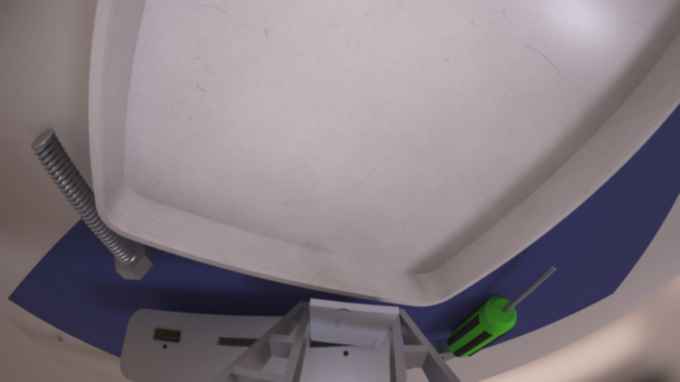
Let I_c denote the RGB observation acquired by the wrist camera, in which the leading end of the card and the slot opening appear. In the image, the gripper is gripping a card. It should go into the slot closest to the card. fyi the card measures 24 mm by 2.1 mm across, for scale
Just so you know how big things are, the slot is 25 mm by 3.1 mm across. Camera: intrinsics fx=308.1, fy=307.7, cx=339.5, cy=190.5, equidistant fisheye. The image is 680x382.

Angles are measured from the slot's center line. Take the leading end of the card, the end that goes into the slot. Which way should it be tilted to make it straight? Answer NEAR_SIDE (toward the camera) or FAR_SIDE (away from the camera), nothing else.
FAR_SIDE
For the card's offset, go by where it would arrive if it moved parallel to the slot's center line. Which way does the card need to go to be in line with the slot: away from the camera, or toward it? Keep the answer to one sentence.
It needs to go away from the camera.
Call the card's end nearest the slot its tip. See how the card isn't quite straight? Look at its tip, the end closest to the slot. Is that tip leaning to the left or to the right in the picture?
Left
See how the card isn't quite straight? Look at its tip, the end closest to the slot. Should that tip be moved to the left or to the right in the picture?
Right
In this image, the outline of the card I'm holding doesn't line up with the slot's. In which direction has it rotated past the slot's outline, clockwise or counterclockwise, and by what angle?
Clockwise, 9°.
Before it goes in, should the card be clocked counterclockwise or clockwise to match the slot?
counterclockwise
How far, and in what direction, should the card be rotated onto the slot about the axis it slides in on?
9 degrees counterclockwise
